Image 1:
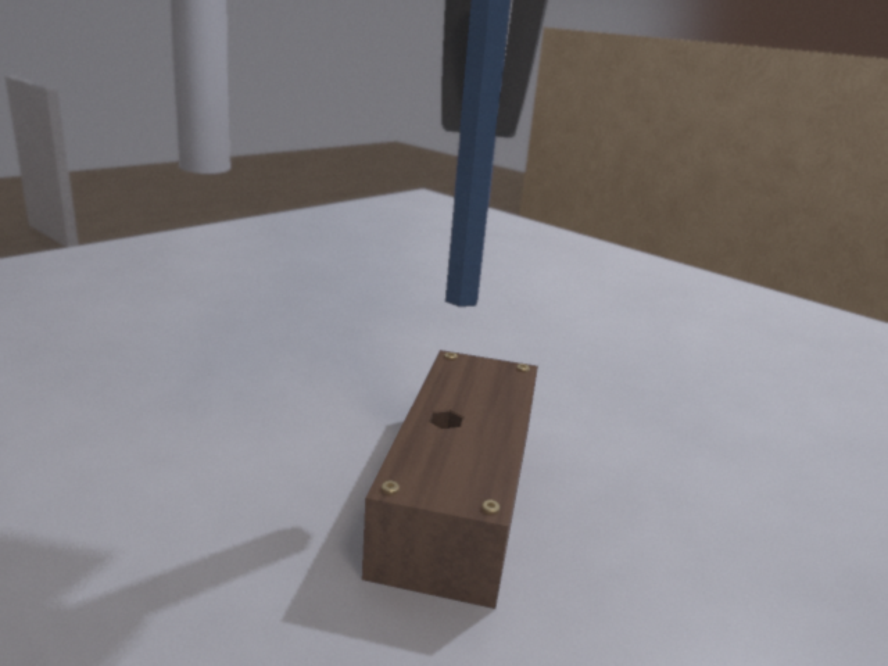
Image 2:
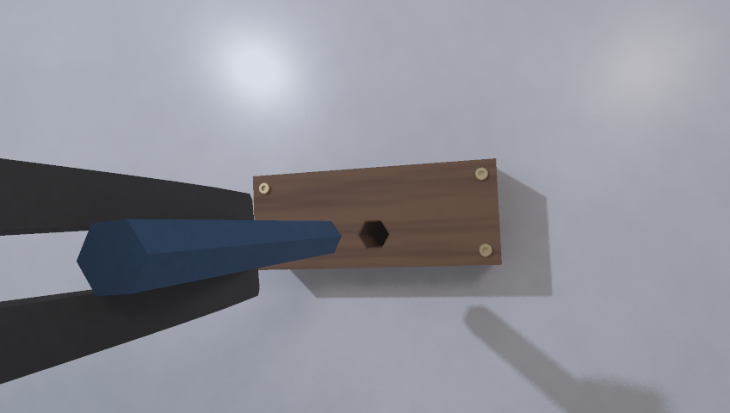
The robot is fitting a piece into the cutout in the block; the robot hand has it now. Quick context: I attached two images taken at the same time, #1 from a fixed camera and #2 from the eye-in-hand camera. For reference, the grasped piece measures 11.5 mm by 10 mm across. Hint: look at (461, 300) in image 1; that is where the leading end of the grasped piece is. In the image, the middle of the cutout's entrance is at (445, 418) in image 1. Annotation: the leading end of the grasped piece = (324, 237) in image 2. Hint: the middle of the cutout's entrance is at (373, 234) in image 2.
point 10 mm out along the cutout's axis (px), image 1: (448, 392)
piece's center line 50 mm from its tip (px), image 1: (477, 138)
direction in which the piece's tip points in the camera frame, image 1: [-0.08, 0.91, 0.41]
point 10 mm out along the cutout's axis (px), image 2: (367, 235)
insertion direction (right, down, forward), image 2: [0.24, 0.03, 0.97]
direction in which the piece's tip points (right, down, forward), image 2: [0.24, 0.03, 0.97]
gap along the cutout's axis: 39.3 mm
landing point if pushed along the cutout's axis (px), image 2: (356, 234)
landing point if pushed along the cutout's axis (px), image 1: (450, 408)
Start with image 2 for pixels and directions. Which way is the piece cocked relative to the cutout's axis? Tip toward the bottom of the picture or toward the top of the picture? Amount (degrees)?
0°
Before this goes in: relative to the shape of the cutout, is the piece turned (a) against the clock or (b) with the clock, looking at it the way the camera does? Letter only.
a
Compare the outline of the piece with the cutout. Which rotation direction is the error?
Counterclockwise
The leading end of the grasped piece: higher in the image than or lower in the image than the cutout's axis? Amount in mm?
0.0 mm
